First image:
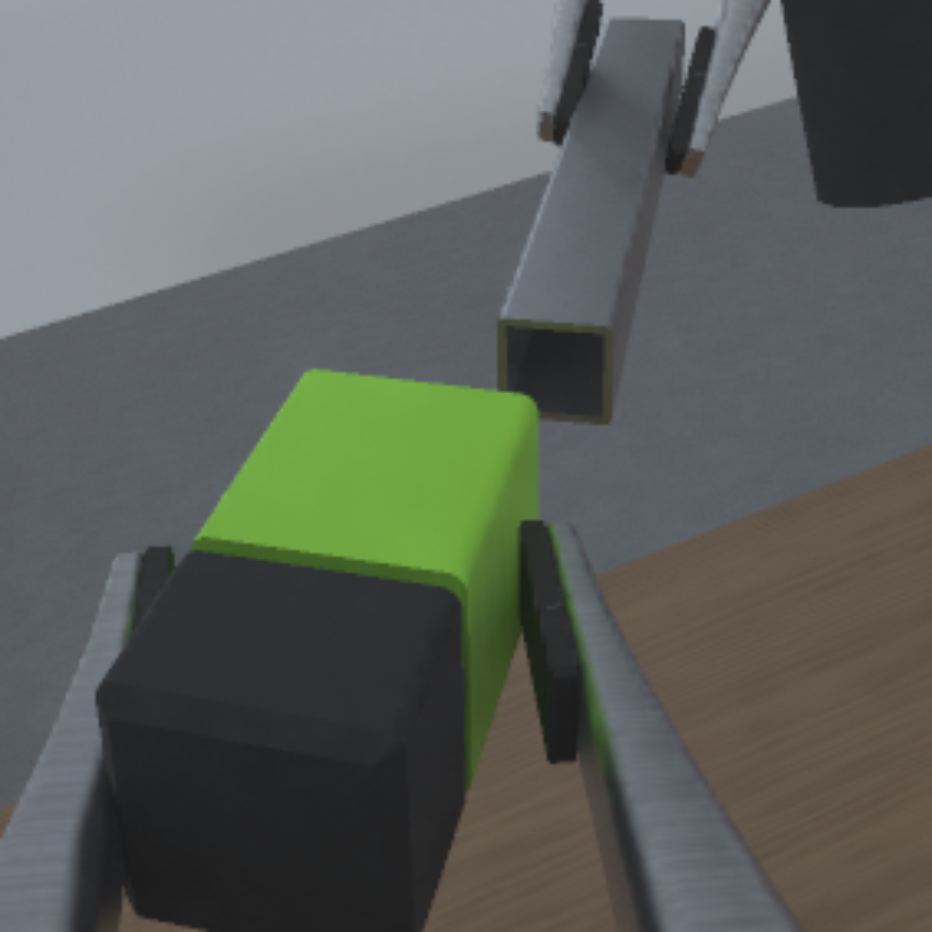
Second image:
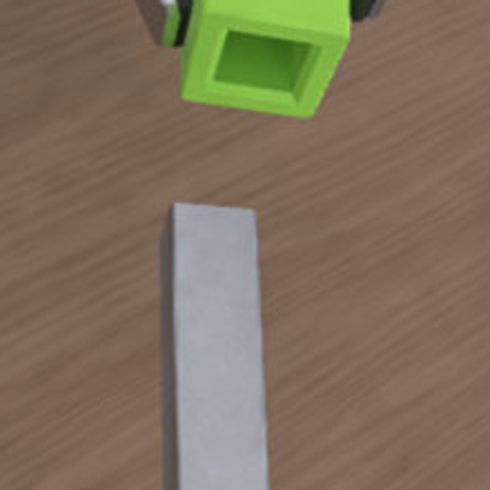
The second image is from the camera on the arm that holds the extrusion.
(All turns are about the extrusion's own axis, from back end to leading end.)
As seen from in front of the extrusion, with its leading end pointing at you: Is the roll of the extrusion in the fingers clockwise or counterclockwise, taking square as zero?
counterclockwise
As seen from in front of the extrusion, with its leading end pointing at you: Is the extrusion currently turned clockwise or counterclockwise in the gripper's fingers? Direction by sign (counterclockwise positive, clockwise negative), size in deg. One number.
12
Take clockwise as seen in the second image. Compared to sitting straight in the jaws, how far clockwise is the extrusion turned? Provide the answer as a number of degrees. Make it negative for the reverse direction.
12
